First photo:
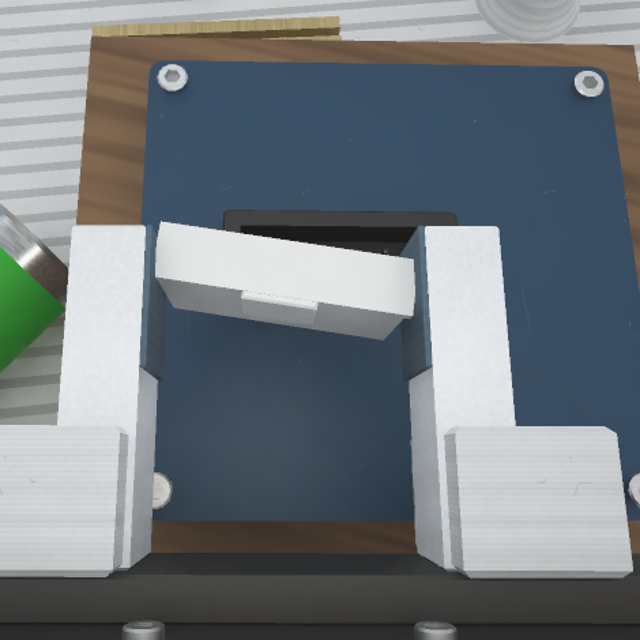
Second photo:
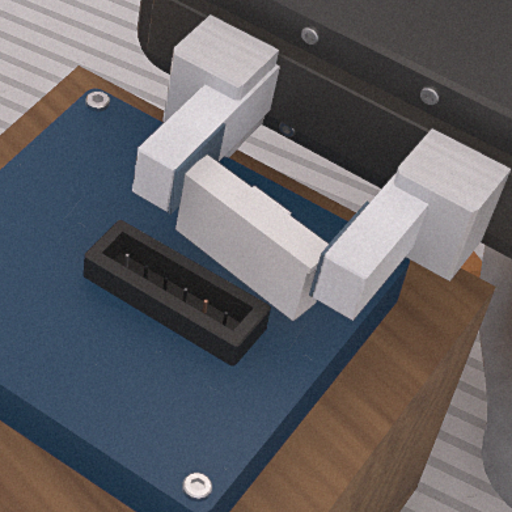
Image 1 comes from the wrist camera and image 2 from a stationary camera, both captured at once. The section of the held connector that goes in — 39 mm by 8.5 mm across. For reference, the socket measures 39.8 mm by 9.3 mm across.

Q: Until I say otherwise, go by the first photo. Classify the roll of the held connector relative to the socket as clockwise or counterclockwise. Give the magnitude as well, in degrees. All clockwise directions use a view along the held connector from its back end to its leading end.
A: Clockwise, 9 degrees
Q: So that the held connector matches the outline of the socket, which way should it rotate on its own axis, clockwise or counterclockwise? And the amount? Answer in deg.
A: Counterclockwise, 9 degrees
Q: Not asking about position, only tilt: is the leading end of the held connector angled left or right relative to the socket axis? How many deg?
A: Right, 1 degree
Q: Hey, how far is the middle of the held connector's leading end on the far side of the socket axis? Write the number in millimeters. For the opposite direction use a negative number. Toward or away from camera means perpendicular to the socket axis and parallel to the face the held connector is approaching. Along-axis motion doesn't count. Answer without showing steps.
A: -14.8
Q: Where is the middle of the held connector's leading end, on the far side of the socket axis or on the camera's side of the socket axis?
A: Camera's side
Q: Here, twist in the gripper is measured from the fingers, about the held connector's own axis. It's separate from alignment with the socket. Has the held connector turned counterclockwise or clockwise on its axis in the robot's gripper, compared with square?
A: Clockwise
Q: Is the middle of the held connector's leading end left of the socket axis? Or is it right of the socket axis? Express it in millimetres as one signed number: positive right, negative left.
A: -8.1
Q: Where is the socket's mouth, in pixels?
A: (341,248)
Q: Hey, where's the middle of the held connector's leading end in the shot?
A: (281,302)
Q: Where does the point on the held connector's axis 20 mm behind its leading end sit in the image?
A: (284,270)
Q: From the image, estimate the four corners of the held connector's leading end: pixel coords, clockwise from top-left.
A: (182,264), (388,296), (383,340), (174,308)
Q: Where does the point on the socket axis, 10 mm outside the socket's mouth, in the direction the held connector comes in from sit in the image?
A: (349,228)
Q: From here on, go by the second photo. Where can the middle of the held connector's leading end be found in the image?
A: (244,266)
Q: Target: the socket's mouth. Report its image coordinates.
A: (176,279)
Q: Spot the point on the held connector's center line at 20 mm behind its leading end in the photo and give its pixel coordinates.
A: (256,212)
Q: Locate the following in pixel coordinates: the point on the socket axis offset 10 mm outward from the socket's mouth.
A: (179,254)
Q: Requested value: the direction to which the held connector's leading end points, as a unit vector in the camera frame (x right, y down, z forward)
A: [-0.03, 0.66, 0.75]
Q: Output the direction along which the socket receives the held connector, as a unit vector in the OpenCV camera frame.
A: [0.01, 0.66, 0.75]
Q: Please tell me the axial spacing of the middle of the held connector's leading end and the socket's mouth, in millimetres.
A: 3.2 mm
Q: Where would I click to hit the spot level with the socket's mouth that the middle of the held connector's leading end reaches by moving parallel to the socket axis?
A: (242,274)
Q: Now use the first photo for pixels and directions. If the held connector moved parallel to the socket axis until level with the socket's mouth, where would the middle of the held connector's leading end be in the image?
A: (280,306)
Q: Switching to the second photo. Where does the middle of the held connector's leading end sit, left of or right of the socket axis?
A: Right
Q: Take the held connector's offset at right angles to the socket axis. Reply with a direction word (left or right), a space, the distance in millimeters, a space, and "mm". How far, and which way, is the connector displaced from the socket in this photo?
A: right 16.0 mm
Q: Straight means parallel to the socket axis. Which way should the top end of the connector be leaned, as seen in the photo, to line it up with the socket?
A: Left
